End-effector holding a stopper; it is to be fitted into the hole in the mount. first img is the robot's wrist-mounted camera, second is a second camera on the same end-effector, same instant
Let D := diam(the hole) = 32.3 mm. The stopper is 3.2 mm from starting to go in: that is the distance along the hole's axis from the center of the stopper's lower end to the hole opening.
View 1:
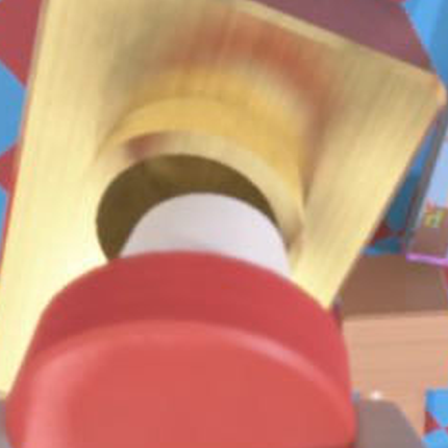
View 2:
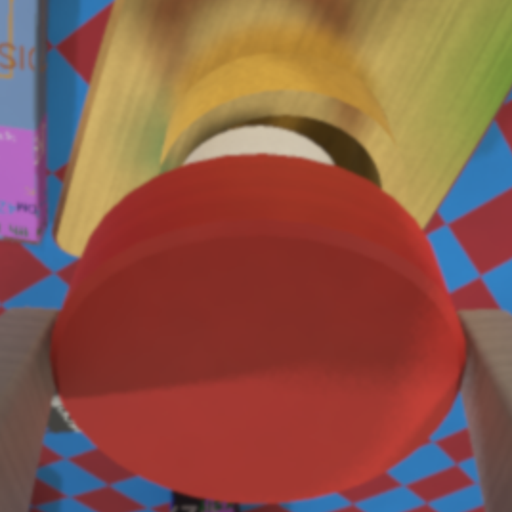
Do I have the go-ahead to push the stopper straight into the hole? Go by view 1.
Not yet. Swing the stopper's rear end 2° left and 4° closer to the camera, pivoting on its leading end. Move the stopper 4.2 mm left and 1.1 mm closer to the camera. Then guide it straight in.

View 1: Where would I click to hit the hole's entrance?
(187, 237)

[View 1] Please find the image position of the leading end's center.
(208, 257)

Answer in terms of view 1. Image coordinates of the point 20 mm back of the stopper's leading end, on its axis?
(196, 342)

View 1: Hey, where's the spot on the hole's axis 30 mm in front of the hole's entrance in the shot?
(157, 355)

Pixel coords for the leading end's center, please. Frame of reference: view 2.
(258, 204)

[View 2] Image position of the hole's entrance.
(282, 203)

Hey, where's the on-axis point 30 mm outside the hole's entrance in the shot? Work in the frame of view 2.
(293, 347)

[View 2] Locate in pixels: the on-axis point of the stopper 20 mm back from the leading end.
(258, 287)

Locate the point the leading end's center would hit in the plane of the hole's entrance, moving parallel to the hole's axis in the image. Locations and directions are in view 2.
(258, 192)

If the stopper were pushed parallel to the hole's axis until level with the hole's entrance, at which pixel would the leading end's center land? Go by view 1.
(210, 247)

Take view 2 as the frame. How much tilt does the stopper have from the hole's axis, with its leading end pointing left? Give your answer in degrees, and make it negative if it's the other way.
-1
